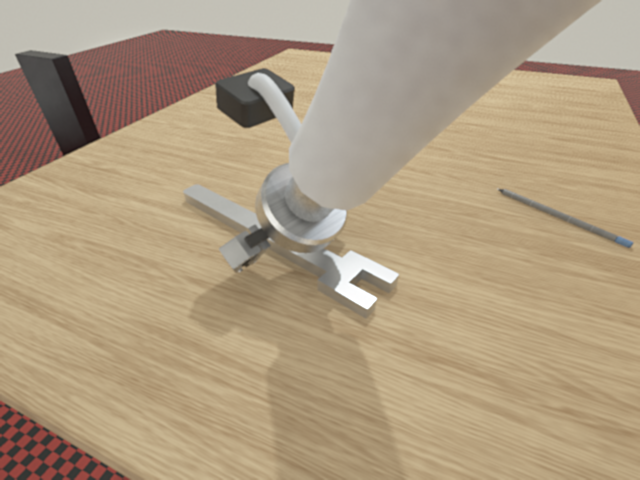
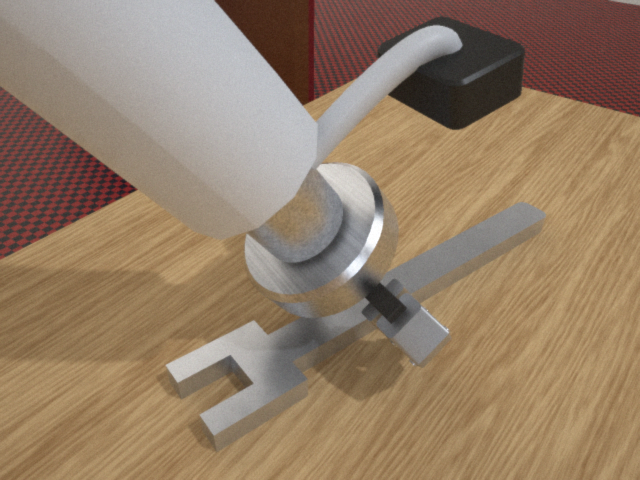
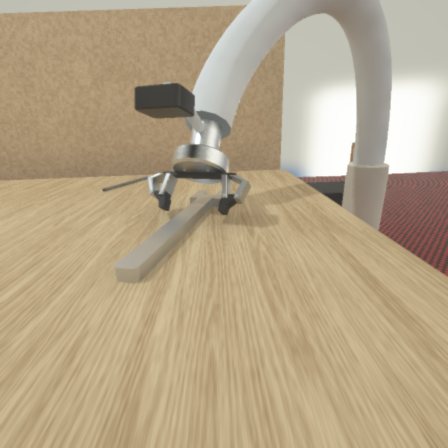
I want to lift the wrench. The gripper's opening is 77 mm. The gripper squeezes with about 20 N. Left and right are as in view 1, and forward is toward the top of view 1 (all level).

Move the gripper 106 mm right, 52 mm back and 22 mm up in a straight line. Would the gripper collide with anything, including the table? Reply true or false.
false
